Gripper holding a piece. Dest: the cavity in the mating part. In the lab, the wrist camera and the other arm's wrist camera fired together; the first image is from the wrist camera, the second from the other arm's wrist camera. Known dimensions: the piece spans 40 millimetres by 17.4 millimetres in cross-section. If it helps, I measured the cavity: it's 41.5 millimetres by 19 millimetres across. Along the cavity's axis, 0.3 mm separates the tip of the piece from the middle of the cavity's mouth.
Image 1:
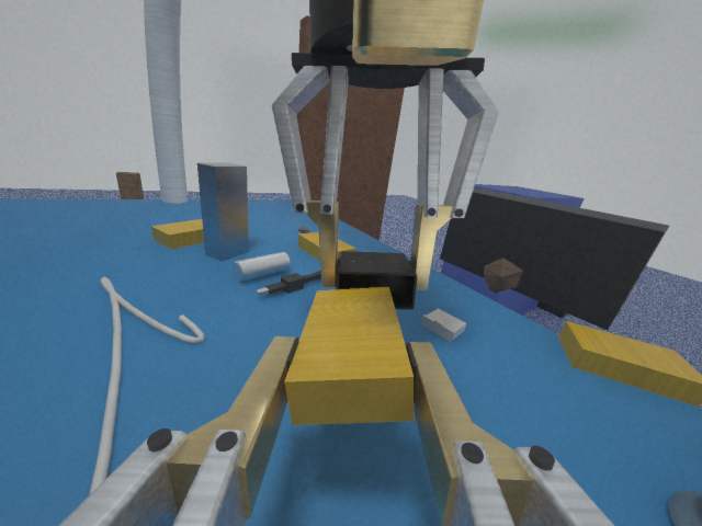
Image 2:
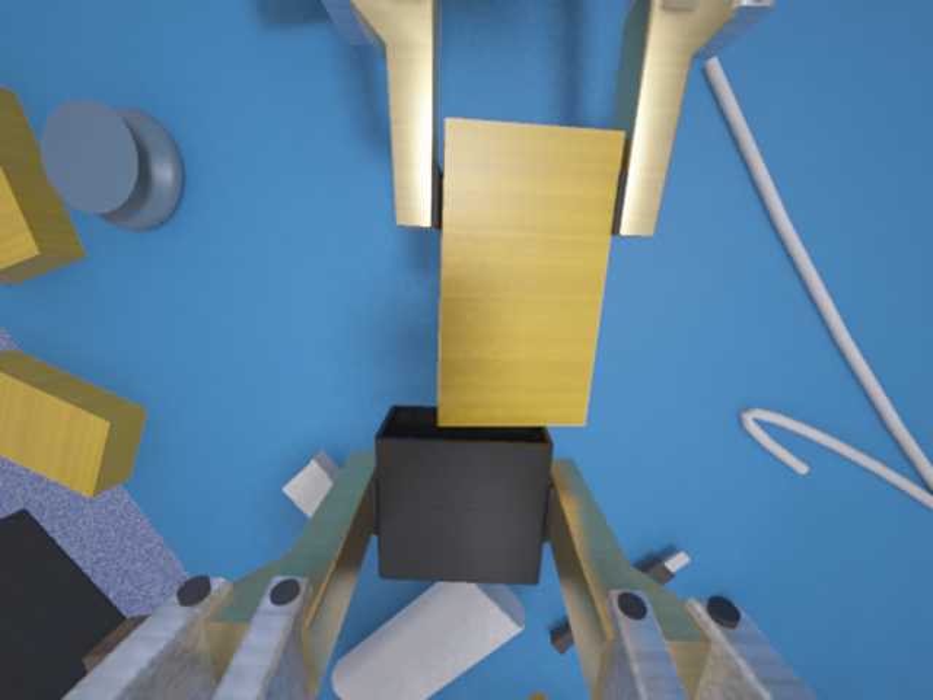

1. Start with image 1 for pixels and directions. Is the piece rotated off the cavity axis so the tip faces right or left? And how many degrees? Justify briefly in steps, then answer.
Tip at (353, 303)
50 mm back along its center line: (351, 358)
If it were straight, that would be at (352, 359)
The difference has a component of 0.7 px left
At about 2.54 px/mm, that's 0.7 / 2.54 = 0.3 mm
Its rear end leans asin(0.3 / 50) = 0° that way
=> 0 degrees
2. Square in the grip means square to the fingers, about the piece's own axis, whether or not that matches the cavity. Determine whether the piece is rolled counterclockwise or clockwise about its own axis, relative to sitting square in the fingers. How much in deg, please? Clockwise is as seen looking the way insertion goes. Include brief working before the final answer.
Across its tip, its midline runs from (318, 304) to (389, 301)
Square in the fingers, that would run from (318, 301) to (389, 304)
So it's rolled about 6° counterclockwise
=> counterclockwise, 6 degrees
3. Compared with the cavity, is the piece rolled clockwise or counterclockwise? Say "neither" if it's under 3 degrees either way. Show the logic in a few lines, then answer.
Across its tip, its midline runs from (318, 304) to (389, 301)
Matched to the cavity, that would run from (318, 301) to (389, 304)
So it's rolled about 6° counterclockwise
=> counterclockwise
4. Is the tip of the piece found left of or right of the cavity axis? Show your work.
Tip at (353, 303), cavity at (376, 290)
Gap along the axis ≈ 0.3 mm
Pushed straight in, it lands at (353, 302)
Its miss has a component of 22.8 px left
Scale that way ≈ 1.78 px/mm
Offset = 22.8 / 1.78 = 12.8 mm
=> left
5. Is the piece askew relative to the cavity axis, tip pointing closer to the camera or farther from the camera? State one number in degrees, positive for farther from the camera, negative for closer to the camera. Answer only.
0
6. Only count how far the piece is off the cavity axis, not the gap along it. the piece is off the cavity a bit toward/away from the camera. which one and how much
away, 6.5 mm
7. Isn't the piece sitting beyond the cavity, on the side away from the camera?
Yes
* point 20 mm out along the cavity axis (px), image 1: (378, 307)
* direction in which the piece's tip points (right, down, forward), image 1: [0.03, -0.30, 0.95]
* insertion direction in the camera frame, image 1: [0.02, -0.31, 0.95]
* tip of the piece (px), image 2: (506, 412)
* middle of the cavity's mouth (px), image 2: (464, 423)
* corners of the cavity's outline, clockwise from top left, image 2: (395, 406), (535, 411), (548, 443), (379, 437)
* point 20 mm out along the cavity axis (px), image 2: (467, 352)
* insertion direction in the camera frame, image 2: [-0.04, 0.97, 0.25]
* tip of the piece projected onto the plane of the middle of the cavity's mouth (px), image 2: (506, 413)
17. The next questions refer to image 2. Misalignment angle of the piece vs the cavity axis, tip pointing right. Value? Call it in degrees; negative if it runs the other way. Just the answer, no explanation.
0
